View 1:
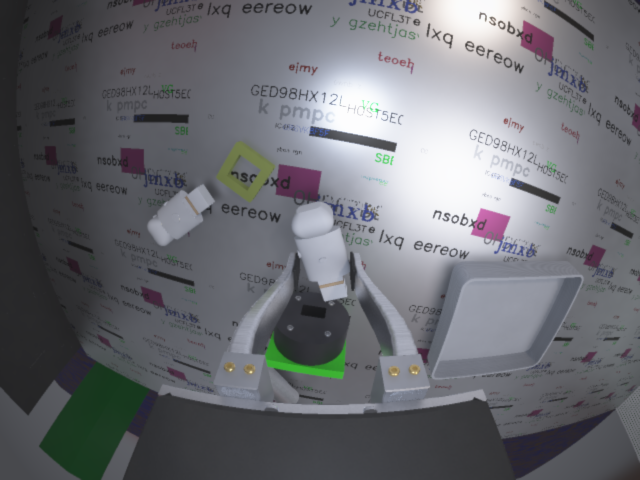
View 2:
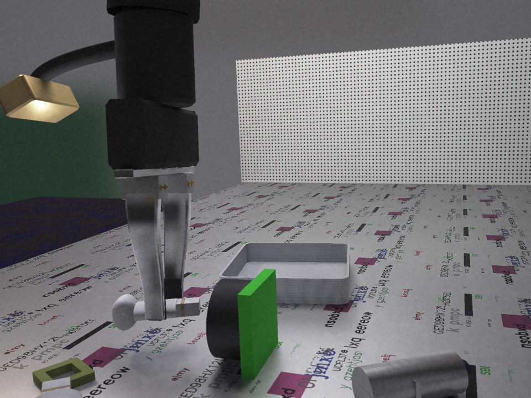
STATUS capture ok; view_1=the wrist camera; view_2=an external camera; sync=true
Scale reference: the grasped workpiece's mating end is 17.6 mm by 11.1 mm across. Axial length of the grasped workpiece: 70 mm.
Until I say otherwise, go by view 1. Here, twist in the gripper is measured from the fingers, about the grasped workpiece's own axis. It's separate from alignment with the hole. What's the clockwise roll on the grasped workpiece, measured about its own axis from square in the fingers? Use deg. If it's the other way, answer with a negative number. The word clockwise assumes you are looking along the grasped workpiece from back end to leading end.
0

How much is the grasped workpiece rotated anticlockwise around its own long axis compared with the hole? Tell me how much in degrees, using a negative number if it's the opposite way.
5

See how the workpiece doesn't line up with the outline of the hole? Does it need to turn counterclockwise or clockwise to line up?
clockwise

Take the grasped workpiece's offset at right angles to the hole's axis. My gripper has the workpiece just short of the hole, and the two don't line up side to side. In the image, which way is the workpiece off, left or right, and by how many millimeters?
Right, 15.2 mm

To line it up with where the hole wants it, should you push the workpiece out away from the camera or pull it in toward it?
Push out

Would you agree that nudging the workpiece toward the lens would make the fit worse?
Yes

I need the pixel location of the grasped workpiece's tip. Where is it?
[335, 294]

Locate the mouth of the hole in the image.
[313, 311]

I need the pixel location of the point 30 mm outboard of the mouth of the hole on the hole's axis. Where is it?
[317, 282]

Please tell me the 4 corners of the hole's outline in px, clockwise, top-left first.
[303, 304], [326, 308], [324, 318], [300, 314]

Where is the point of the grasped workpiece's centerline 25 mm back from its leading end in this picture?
[327, 266]

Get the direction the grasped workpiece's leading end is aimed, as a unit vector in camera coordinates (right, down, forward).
[0.26, 0.88, 0.39]

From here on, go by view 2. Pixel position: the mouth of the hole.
[222, 323]

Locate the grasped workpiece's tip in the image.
[199, 306]

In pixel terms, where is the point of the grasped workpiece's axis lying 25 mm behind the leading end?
[169, 308]

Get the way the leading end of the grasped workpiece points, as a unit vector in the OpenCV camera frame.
[1.00, -0.07, 0.07]

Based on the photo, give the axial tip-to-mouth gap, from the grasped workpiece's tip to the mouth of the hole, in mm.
26.3

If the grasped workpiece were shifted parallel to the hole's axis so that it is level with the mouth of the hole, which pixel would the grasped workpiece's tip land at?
[228, 308]

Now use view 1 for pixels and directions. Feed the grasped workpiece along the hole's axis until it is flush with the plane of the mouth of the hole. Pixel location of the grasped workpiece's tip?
[331, 320]

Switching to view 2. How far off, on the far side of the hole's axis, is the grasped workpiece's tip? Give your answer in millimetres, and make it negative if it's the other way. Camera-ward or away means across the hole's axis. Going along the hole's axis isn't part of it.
11.2

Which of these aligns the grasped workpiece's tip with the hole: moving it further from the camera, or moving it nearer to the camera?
nearer
